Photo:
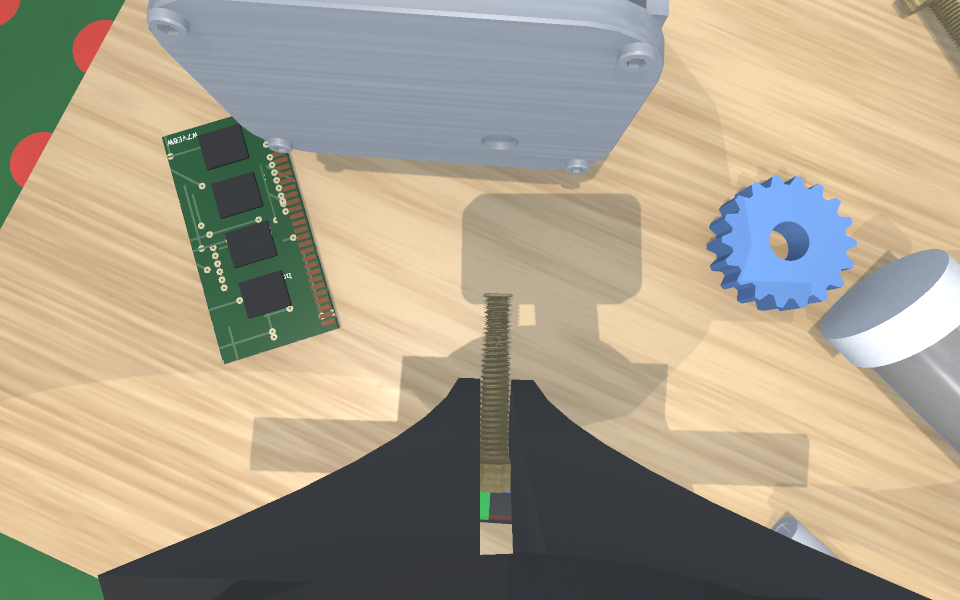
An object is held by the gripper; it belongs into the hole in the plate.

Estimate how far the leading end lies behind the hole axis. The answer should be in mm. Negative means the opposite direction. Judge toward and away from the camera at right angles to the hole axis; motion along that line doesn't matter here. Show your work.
Leading end at (498, 293), hole at (500, 142)
Gap along the axis ≈ 30.1 mm
Pushed straight in, it lands at (508, 143)
Its miss has a component of 1.0 px away from the viewer
Scale that way ≈ 1.96 px/mm
Offset = 1.0 / 1.96 = 0.5 mm
Answer: 0.5

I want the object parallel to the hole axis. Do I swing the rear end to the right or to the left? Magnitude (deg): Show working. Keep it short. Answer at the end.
Leading end at (498, 293)
30 mm back along its center line: (493, 450)
If it were straight, that would be at (487, 452)
The difference has a component of 5.7 px to the right
At about 5.29 px/mm, that's 5.7 / 5.29 = 1.1 mm
Its rear end leans asin(1.1 / 30) = 2° that way, so its leading end points to the left
Answer: Left, 2°

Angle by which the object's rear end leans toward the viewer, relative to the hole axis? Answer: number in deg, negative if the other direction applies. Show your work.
Leading end at (498, 293)
30 mm back along its center line: (493, 450)
If it were straight, that would be at (487, 452)
The difference has a component of 1.8 px away from the viewer
At about 0.9 px/mm, that's 1.8 / 0.9 = 2.0 mm
Its rear end leans asin(2.0 / 30) = 4° that way, so its leading end points toward the viewer
Answer: -4

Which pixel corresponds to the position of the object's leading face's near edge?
(498, 293)

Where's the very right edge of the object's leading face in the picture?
(513, 294)

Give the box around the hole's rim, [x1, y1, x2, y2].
[481, 134, 519, 149]

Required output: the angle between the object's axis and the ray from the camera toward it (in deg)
87°

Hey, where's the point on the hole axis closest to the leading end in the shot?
(489, 293)
